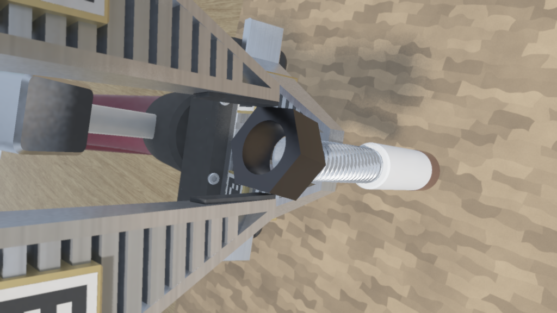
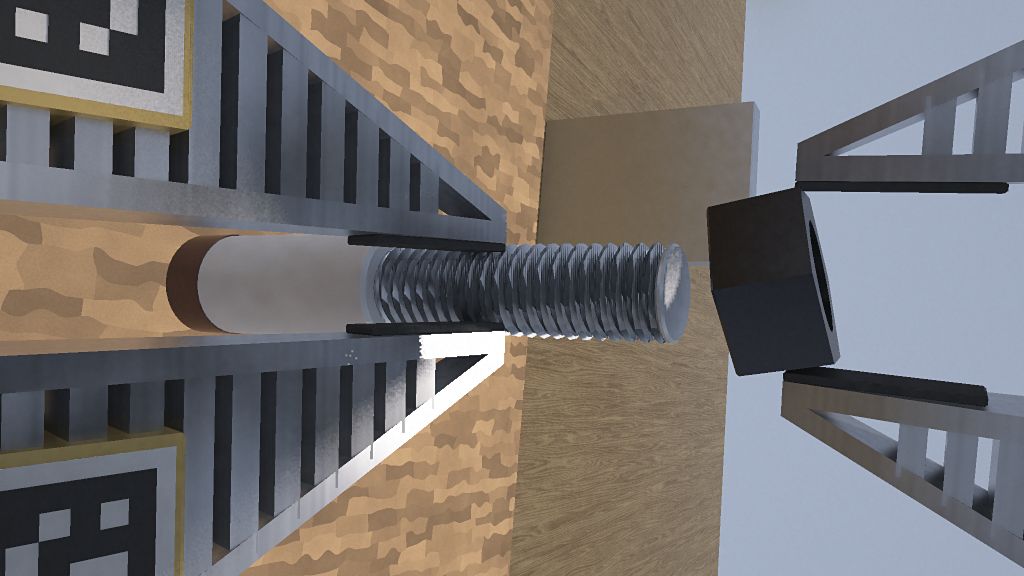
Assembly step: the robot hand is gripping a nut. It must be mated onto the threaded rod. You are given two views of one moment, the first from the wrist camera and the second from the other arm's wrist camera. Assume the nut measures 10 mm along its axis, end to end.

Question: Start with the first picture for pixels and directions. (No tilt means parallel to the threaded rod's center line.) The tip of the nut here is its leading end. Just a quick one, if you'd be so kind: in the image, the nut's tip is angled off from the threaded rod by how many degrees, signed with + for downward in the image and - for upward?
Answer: +11.1°
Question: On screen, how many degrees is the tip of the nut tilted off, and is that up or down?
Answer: 11.1°, down
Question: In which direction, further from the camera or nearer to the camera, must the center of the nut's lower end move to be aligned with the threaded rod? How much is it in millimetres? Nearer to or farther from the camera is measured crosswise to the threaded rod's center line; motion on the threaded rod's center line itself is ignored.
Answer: 5.4 mm further
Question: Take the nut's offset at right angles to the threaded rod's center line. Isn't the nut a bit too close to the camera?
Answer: Yes
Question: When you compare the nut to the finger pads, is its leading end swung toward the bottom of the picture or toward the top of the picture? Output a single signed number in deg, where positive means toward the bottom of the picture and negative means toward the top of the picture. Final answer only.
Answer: 14.2
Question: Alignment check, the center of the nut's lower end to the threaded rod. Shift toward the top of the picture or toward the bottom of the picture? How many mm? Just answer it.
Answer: 0.1 mm up
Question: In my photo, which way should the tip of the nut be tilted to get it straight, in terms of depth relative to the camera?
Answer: Toward the camera
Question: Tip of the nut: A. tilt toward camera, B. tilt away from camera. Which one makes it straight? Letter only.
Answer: A
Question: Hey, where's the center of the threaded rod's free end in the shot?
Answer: (286, 157)
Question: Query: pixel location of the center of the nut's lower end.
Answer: (290, 158)
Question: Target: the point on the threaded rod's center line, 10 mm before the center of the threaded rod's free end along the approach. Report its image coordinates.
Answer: (259, 155)
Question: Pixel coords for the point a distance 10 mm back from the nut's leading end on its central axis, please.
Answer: (263, 147)
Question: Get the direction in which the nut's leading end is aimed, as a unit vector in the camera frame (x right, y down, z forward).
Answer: [0.62, 0.25, 0.74]
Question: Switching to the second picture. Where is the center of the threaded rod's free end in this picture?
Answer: (677, 293)
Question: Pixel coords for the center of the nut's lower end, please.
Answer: (729, 291)
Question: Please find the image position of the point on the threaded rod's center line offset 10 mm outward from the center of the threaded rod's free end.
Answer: (767, 295)
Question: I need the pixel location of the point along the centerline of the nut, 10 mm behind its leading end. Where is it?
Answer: (819, 276)
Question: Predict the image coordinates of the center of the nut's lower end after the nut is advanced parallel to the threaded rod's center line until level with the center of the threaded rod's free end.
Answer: (690, 290)
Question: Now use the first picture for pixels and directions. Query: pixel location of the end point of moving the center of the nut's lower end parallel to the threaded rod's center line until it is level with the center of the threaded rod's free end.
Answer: (302, 159)
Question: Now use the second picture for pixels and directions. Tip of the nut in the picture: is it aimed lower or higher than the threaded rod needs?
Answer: lower
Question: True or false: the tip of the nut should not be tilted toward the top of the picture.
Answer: False
